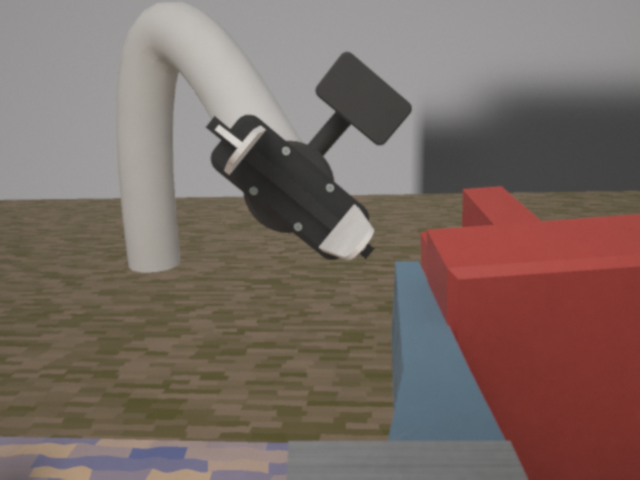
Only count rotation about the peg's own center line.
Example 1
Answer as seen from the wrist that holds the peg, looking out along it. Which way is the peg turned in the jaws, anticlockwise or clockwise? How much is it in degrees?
anticlockwise, 4.5°

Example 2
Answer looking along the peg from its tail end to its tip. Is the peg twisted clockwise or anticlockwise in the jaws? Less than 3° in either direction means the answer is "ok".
anticlockwise
